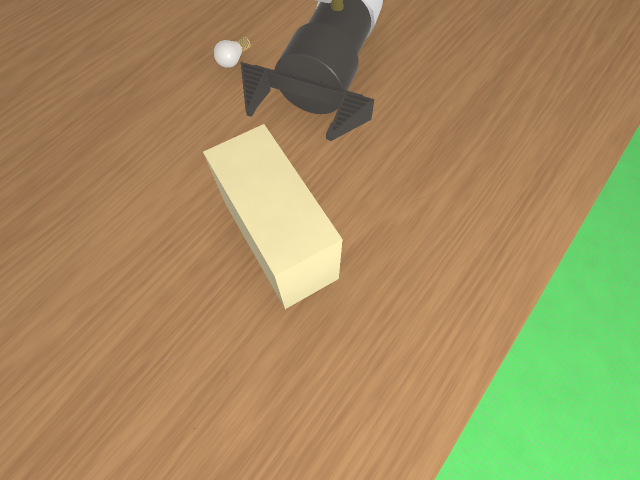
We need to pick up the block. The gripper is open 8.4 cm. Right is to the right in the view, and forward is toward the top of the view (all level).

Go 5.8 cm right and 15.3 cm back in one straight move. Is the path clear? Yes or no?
No
